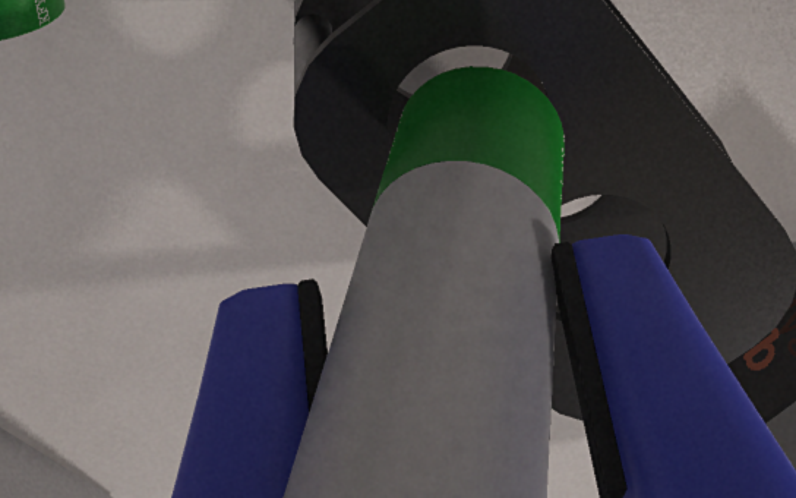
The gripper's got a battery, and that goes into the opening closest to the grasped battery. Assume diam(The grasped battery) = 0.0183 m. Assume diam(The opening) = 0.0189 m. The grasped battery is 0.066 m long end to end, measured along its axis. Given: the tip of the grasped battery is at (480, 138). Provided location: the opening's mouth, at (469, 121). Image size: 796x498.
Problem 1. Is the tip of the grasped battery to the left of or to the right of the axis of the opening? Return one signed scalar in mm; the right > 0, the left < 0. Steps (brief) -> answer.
Tip at (480, 138), opening at (469, 121)
Gap along the axis ≈ 5.5 mm
Pushed straight in, it lands at (473, 116)
Its miss has a component of 5.8 px to the right
Scale that way ≈ 8.73 px/mm
Offset = 5.8 / 8.73 = 0.7 mm
Answer: +0.7
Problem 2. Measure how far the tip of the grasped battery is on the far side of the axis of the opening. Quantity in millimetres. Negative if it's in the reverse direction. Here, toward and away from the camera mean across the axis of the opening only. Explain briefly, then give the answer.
Tip at (480, 138), opening at (469, 121)
Gap along the axis ≈ 5.5 mm
Pushed straight in, it lands at (473, 116)
Its miss has a component of 3.8 px nearer to the camera
Scale that way ≈ 7.73 px/mm
Offset = 3.8 / 7.73 = 0.5 mm
Answer: -0.5
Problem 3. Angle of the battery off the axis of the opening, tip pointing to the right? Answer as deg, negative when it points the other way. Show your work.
Tip at (480, 138)
30 mm back along its center line: (450, 311)
If it were straight, that would be at (530, 299)
The difference has a component of 80.7 px to the left
At about 11.5 px/mm, that's 80.7 / 11.5 = 7.0 mm
Its rear end leans asin(7.0 / 30) = 13° that way, so its tip points to the right
Answer: +13
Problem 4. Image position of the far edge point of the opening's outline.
(490, 189)
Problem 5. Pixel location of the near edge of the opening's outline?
(447, 50)
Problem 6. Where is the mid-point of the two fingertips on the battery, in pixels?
(435, 269)
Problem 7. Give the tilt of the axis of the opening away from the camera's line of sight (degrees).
28°
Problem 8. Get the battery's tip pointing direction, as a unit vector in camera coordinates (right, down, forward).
[0.14, -0.44, 0.89]
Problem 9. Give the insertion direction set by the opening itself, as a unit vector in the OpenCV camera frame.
[-0.09, -0.40, 0.91]
